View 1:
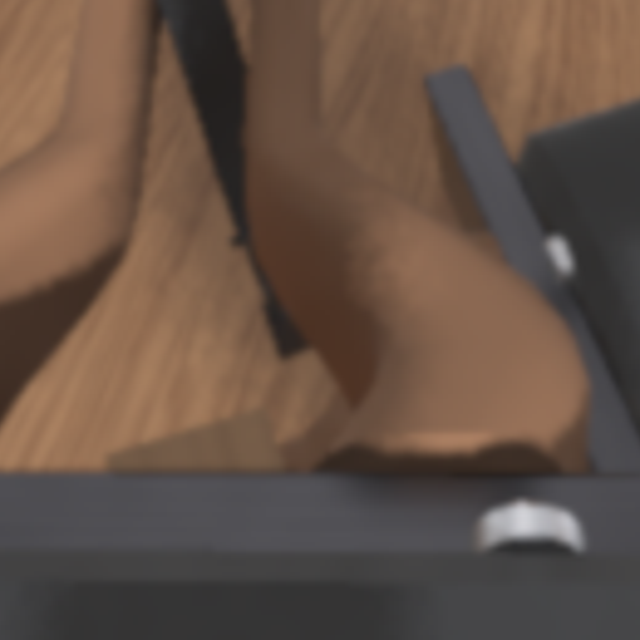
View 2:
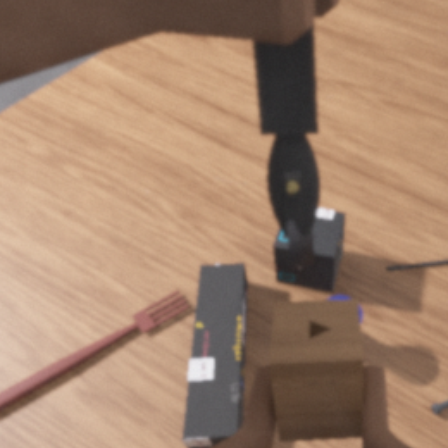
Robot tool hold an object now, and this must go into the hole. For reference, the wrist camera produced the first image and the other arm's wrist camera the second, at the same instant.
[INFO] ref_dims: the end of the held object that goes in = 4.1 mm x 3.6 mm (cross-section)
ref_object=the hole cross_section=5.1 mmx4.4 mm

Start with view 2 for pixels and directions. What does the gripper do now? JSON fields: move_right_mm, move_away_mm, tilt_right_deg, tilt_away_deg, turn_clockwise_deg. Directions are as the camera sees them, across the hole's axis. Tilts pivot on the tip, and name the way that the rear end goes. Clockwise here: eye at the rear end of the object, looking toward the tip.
{"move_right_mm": 2.3, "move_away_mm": 8.1, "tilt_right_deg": 0, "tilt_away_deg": -11, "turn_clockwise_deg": 0}

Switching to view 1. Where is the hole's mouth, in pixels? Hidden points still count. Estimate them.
(208, 512)

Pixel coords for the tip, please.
(298, 341)

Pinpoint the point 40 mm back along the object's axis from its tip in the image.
(195, 11)

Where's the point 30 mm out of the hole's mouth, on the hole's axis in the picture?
(197, 288)

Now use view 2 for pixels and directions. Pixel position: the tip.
(298, 263)

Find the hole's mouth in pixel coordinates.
(316, 329)

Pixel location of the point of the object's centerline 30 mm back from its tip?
(285, 52)

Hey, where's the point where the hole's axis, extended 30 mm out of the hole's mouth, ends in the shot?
(309, 192)

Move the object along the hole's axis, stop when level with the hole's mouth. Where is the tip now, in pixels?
(305, 363)

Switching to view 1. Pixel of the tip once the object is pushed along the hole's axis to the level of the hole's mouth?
(299, 505)

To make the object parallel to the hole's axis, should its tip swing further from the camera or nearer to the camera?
nearer

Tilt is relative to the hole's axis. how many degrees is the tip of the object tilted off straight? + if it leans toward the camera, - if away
-3.2°
